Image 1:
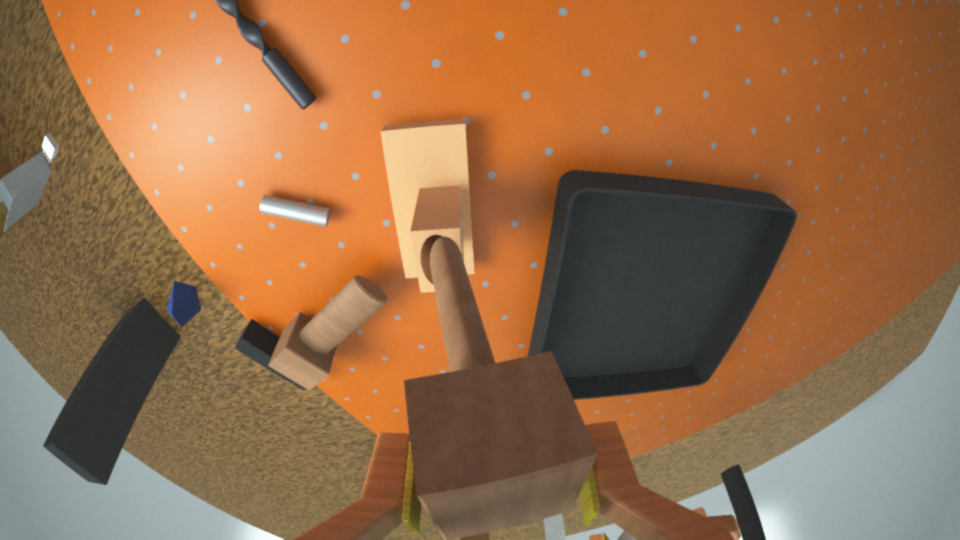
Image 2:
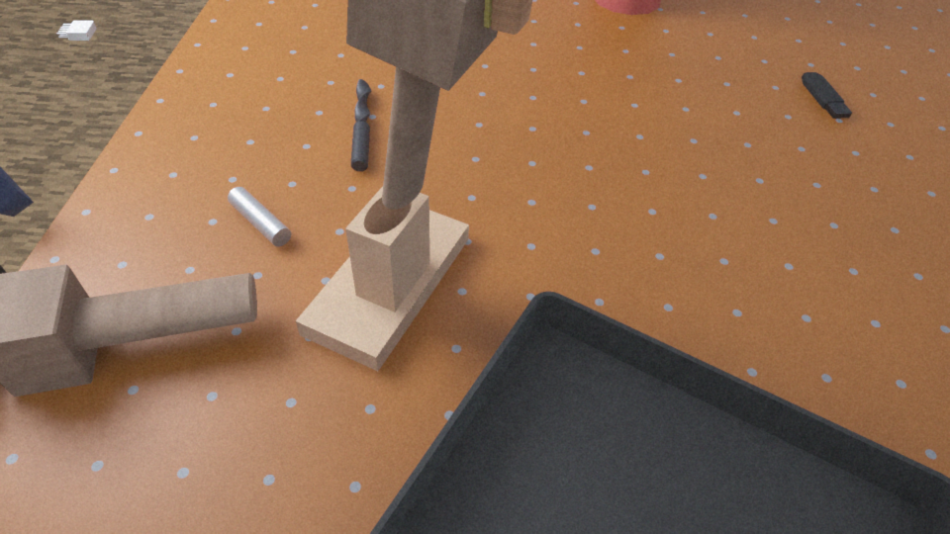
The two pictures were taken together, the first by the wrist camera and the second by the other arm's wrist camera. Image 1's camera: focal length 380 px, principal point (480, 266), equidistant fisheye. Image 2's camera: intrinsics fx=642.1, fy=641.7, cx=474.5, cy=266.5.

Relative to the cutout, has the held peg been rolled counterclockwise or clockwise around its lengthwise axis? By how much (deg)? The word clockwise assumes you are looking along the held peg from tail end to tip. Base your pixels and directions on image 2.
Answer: 1° counterclockwise
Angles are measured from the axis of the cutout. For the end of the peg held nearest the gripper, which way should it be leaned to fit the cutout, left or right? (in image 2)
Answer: left
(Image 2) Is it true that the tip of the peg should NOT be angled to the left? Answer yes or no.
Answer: yes
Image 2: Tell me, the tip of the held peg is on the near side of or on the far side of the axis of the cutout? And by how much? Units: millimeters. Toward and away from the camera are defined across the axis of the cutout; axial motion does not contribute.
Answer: 2.9 mm to the far side
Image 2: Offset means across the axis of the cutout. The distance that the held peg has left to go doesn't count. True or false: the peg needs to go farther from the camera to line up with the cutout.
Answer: False
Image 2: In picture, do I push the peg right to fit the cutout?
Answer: No
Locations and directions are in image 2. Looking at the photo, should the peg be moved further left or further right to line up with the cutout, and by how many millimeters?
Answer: Further left, 6.7 mm
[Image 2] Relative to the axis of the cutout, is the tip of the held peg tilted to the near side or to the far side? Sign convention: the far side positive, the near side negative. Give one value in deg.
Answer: +5
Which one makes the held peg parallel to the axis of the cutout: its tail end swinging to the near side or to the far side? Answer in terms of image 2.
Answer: far side
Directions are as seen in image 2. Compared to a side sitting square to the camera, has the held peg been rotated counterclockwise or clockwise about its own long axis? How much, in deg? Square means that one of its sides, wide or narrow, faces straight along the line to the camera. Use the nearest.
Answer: 23° clockwise
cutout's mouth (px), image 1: (438, 262)
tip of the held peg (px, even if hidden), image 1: (446, 262)
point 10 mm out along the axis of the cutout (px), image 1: (437, 275)
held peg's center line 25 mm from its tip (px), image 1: (455, 300)
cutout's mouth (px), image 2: (388, 211)
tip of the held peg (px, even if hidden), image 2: (403, 190)
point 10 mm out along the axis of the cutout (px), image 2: (386, 194)
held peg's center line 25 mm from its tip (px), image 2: (409, 146)
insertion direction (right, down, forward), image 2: [-0.04, 0.65, 0.75]
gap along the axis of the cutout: 9.0 mm
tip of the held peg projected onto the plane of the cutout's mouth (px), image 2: (403, 206)
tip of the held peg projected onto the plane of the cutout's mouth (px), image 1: (446, 250)
